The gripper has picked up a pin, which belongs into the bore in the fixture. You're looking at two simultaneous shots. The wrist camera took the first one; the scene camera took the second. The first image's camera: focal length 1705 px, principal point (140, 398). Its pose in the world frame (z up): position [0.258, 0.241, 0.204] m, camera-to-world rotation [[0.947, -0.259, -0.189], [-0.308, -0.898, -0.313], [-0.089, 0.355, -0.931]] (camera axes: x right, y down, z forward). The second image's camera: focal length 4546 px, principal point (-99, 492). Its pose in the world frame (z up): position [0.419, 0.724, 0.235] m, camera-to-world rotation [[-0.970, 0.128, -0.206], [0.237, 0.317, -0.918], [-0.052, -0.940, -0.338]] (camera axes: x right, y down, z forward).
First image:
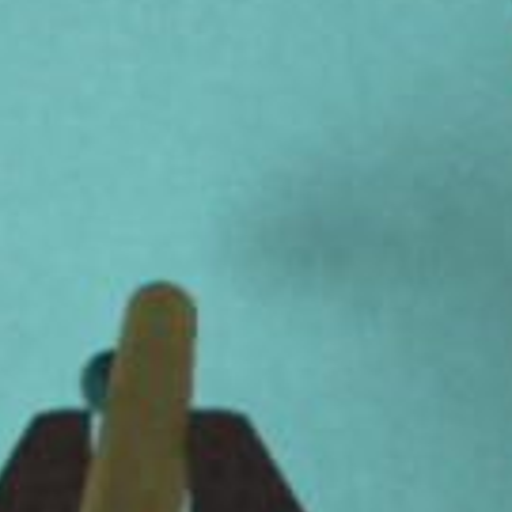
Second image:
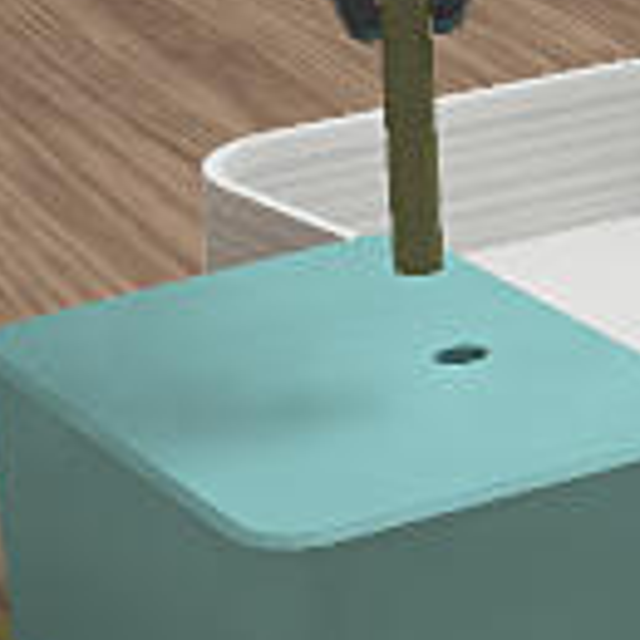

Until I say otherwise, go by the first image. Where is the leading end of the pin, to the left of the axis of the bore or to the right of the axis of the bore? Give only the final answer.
Right

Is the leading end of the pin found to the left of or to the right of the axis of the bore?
Right

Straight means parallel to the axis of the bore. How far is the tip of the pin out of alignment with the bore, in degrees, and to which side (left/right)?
2 degrees, right

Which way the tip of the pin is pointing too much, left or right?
It points too much to the right.

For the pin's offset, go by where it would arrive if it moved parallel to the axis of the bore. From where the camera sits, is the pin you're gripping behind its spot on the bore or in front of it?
In front

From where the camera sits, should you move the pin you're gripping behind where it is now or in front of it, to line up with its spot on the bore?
Behind

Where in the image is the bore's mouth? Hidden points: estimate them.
(118, 384)

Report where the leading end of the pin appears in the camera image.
(160, 316)

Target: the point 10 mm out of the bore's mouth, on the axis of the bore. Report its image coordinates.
(114, 419)

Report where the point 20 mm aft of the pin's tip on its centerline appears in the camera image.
(150, 390)

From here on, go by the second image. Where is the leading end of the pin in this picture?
(418, 267)

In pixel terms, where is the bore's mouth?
(458, 353)

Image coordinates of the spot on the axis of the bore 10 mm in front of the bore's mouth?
(452, 281)

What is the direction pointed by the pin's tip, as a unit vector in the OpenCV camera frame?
[0.09, 0.93, 0.36]

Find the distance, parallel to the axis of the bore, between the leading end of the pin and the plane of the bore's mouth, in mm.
16 mm

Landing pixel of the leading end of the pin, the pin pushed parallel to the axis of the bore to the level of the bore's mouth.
(428, 388)

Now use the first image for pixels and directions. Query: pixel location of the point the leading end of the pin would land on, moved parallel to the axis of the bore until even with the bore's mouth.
(162, 268)

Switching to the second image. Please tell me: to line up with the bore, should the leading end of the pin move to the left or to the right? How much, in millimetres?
4 mm right

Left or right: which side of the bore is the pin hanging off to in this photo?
left

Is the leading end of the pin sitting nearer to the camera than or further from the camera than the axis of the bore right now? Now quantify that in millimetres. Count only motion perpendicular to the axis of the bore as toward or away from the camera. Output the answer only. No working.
12 mm nearer

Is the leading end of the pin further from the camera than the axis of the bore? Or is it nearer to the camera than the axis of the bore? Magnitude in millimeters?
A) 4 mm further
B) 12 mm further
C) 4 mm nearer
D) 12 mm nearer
D
